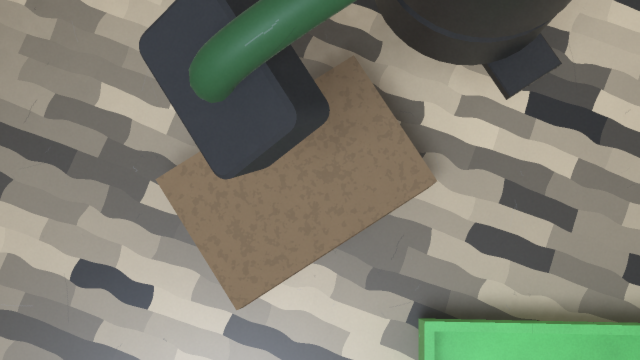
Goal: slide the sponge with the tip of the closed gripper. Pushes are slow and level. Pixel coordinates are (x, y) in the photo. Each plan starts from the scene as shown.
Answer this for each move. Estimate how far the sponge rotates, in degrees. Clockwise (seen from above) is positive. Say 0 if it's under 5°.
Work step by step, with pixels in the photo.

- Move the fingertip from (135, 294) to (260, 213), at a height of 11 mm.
Center of mass: (297, 184)
Looking along the push, its line passes 2 mm right of the center of mass.
That leaves almost no lever to turn it.
Answer: 0

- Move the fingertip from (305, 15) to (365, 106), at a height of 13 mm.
Center of mass: (297, 184)
Looking along the push, its line passes 44 mm left of the center of mass.
Pushing on the left turns it clockwise.
Answer: 20

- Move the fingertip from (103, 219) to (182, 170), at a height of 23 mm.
Center of mass: (297, 184)
Looking along the push, its line passes 30 mm left of the center of mass.
Pushing on the left turns it clockwise.
Answer: 8
